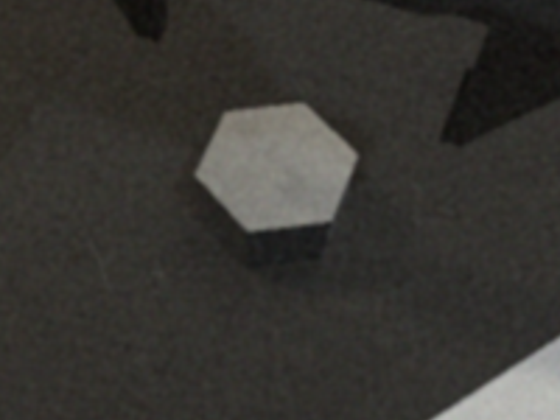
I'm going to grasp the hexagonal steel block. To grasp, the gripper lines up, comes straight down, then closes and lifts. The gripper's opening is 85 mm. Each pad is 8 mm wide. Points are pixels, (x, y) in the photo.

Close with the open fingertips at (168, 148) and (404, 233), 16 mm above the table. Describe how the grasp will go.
It's held firmly, and lifts cleanly.
